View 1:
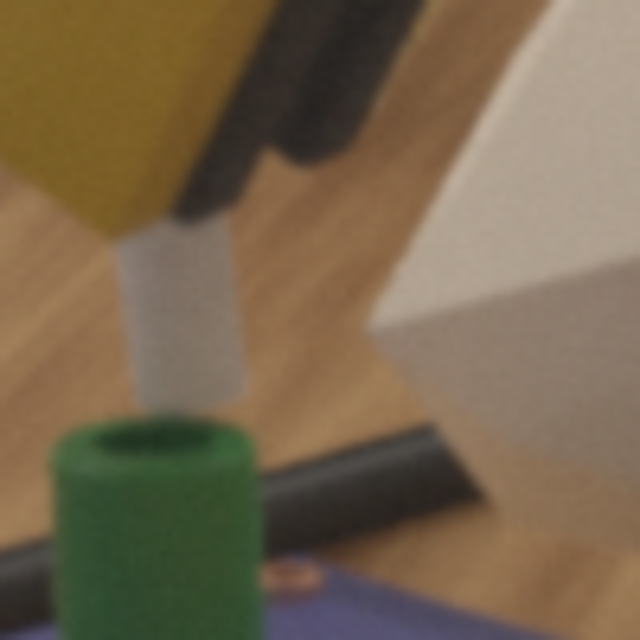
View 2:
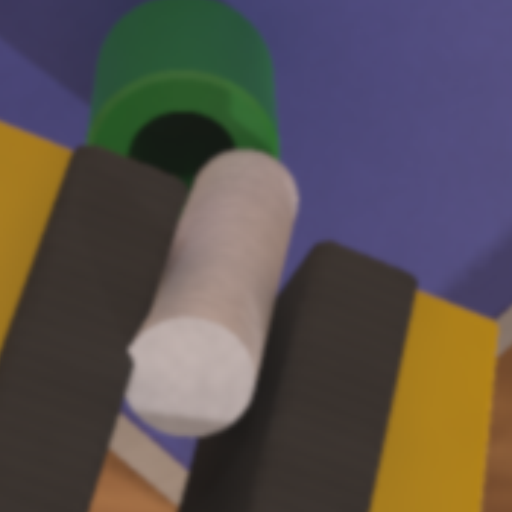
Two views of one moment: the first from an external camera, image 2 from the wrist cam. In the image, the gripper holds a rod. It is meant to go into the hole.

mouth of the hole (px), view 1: (152, 440)
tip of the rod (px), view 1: (191, 392)
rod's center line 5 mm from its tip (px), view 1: (179, 303)
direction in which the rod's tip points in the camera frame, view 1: [0.11, 0.94, 0.32]
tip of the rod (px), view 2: (245, 199)
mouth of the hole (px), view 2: (183, 161)
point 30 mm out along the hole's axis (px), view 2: (177, 371)
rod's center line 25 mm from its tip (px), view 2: (199, 343)
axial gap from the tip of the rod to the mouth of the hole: 2 mm
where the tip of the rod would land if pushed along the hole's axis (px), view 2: (245, 190)
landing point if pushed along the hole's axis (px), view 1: (192, 421)
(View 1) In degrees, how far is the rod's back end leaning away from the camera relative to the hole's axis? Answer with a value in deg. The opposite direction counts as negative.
-5
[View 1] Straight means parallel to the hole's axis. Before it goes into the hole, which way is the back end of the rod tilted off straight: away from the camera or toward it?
The back end is tilted 5° toward the camera.
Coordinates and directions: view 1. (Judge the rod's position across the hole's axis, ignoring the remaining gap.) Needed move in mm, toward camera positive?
3 mm
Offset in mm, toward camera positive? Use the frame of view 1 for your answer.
-3 mm
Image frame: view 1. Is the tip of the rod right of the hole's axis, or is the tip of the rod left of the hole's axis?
right
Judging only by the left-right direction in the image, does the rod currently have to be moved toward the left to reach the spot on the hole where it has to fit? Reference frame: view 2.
Yes
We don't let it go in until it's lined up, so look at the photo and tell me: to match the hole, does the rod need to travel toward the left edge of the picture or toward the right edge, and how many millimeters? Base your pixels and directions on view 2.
Toward the left edge, 3 mm
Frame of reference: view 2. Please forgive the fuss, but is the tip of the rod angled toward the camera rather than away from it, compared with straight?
No
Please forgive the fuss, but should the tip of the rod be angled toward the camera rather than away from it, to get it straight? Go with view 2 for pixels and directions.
Yes
